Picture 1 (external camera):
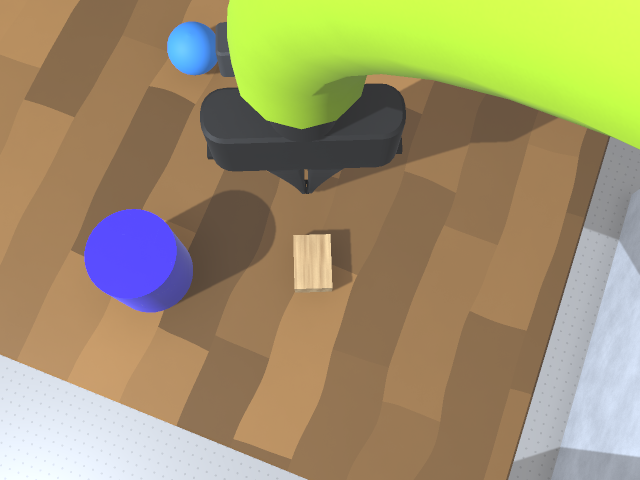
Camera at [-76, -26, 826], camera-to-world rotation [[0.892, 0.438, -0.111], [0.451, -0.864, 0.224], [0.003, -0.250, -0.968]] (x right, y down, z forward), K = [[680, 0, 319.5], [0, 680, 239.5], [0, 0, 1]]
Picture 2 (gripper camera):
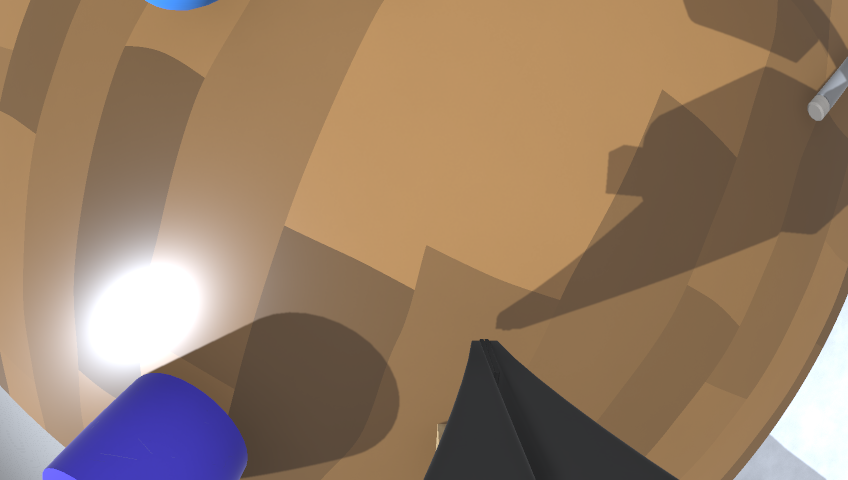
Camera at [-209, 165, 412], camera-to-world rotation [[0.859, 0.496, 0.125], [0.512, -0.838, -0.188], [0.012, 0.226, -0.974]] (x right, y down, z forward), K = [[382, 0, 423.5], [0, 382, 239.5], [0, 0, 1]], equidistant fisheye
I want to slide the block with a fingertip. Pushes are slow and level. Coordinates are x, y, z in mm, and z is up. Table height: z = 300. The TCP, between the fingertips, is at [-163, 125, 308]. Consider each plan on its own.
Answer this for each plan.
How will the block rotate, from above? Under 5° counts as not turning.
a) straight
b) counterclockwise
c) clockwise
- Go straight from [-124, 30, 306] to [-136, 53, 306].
c
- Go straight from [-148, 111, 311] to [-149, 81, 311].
b
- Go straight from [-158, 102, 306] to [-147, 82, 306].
b
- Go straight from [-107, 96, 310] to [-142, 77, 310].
b
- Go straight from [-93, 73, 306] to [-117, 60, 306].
c
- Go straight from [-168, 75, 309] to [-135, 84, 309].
c
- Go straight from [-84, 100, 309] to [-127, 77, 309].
a
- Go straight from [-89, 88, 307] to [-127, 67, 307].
c
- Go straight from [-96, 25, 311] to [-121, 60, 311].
a
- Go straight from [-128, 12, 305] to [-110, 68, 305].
b
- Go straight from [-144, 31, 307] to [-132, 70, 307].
b
